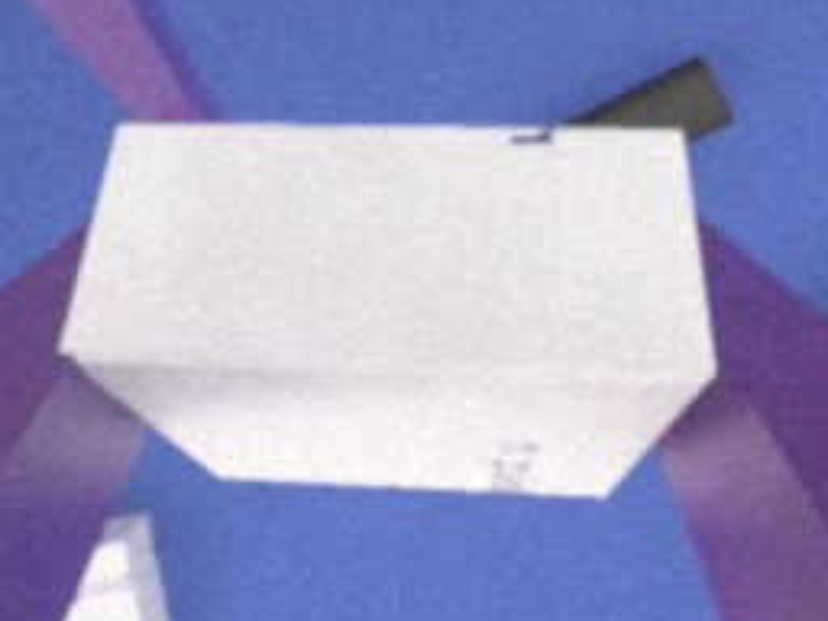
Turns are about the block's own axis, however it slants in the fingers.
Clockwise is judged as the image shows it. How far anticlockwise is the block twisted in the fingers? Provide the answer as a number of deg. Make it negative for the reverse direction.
4
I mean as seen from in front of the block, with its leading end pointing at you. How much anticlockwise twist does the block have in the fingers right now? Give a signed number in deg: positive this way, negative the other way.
-4
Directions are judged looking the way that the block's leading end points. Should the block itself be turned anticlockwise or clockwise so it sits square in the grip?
Clockwise
